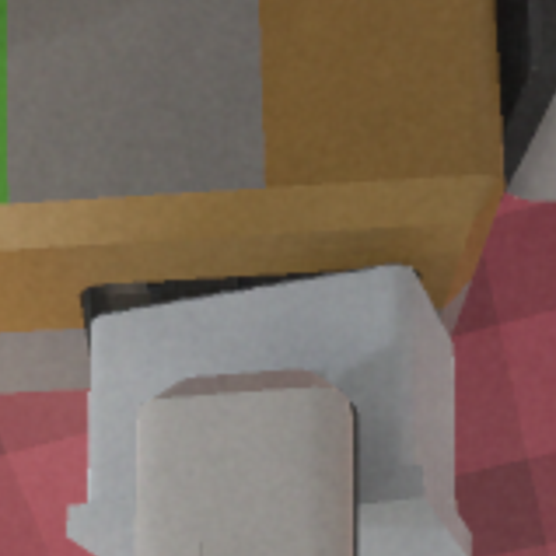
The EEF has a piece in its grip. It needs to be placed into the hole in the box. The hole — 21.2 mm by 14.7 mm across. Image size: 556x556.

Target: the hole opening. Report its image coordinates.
(245, 324)

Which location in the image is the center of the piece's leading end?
(274, 331)

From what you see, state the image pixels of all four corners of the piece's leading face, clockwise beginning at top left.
(84, 314), (410, 258), (457, 349), (163, 392)

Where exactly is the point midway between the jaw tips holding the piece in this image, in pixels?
(278, 465)

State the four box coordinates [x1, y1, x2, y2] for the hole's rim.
[77, 265, 424, 375]

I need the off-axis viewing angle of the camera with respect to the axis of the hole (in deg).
67°

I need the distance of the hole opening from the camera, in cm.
11.3 cm

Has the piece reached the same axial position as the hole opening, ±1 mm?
yes

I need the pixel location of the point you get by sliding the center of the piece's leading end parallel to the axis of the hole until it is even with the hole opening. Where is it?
(274, 323)

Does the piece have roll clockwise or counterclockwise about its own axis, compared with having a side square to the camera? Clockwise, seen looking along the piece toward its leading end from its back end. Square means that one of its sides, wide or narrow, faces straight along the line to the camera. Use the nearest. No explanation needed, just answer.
counterclockwise

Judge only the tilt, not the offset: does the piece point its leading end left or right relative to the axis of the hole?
right

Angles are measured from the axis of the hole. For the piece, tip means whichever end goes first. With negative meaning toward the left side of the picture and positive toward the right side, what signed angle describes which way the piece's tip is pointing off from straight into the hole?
+2°

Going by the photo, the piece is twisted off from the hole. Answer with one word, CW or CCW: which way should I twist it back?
CW

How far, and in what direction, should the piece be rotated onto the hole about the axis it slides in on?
19 degrees clockwise

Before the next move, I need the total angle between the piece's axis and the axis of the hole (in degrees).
2°
